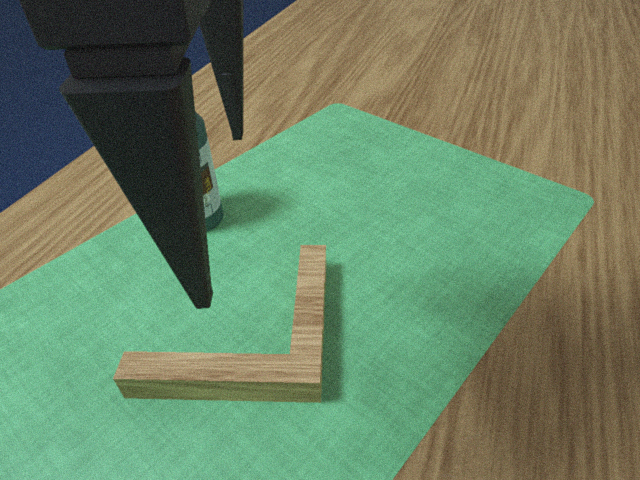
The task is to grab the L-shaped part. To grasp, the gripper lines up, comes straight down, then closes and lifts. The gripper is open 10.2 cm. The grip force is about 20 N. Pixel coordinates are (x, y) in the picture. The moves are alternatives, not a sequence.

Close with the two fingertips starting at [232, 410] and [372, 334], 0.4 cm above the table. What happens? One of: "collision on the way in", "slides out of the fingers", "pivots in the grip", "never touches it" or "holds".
slides out of the fingers

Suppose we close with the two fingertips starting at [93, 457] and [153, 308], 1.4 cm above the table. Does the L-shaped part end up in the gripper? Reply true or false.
true

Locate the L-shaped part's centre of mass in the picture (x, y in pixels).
[264, 342]

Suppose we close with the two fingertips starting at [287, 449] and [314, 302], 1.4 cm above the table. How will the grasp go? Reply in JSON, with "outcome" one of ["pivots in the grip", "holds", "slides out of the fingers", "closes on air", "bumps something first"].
{"outcome": "bumps something first"}

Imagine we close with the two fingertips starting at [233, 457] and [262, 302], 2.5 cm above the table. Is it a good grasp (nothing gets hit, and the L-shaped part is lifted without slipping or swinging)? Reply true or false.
false

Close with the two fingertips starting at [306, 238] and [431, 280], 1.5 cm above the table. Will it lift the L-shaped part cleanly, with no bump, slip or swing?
No

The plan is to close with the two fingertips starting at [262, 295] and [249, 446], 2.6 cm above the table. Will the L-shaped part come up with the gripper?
No.

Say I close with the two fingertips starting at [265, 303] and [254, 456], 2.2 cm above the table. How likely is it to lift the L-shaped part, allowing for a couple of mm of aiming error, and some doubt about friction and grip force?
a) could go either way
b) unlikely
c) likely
a
